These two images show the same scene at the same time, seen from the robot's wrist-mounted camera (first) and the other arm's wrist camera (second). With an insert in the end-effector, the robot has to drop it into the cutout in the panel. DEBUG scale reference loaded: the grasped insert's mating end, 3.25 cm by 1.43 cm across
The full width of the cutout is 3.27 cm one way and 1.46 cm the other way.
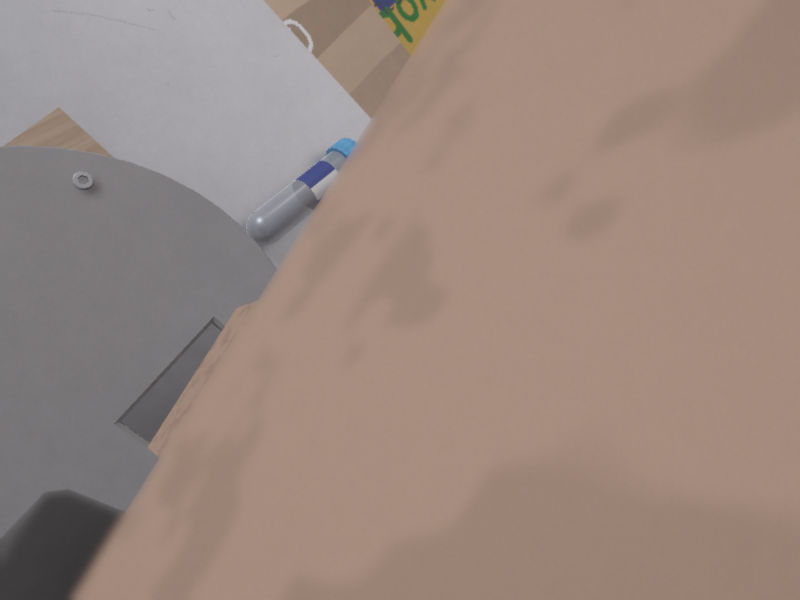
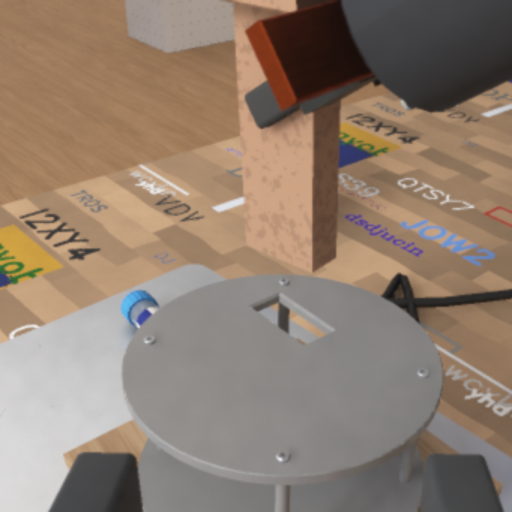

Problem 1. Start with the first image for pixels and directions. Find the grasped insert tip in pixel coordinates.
[224, 390]

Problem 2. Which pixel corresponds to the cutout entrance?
[192, 387]

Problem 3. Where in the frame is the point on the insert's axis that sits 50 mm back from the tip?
[324, 401]

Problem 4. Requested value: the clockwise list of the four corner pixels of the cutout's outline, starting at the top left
[214, 321], [254, 356], [168, 457], [120, 422]

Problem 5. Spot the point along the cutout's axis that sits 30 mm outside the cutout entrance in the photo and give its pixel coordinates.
[220, 395]

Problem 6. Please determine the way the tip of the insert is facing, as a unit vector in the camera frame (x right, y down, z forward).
[-0.55, 0.12, 0.83]

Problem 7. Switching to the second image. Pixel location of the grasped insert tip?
[290, 251]

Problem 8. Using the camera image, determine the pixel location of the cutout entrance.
[291, 317]

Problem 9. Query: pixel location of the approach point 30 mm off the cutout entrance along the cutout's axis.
[293, 252]

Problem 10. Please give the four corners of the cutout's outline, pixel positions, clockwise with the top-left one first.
[252, 305], [279, 293], [332, 329], [304, 343]

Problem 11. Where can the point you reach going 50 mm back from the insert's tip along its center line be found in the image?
[288, 121]

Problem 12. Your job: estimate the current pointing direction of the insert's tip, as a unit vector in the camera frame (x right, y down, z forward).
[-0.01, 0.79, 0.61]

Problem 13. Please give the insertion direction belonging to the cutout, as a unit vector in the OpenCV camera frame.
[-0.04, 0.78, 0.62]

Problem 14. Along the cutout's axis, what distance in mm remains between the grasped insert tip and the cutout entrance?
29.9 mm

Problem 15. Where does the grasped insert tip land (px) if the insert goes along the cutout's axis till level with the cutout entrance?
[289, 316]

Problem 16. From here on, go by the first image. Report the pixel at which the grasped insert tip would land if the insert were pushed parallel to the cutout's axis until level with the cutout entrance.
[196, 382]

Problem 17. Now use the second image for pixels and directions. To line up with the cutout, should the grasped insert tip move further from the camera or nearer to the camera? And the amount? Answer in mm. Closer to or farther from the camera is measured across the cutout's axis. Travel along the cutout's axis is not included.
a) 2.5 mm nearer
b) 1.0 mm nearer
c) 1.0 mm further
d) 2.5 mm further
b

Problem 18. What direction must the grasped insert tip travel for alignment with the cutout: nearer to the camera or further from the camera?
nearer

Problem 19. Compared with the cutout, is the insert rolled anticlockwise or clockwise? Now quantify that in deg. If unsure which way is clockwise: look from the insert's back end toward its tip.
anticlockwise, 9.3°

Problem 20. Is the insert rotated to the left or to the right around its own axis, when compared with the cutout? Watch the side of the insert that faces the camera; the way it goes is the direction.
right

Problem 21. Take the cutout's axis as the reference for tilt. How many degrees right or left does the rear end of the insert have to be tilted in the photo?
1.9° right.

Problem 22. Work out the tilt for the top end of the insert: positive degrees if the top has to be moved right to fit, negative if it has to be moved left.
+1.9°

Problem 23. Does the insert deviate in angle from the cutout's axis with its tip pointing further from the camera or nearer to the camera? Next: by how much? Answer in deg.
nearer, 0.8°

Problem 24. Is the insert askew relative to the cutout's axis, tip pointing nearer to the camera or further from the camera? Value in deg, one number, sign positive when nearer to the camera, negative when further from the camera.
0.8

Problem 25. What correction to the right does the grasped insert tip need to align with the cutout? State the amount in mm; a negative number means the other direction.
1.0

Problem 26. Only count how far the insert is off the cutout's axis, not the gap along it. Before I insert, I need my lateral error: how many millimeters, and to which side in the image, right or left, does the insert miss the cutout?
1.0 mm, left

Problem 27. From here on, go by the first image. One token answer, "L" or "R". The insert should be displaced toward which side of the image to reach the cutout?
L

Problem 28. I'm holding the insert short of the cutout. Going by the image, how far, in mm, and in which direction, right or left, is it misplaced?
0.9 mm, right
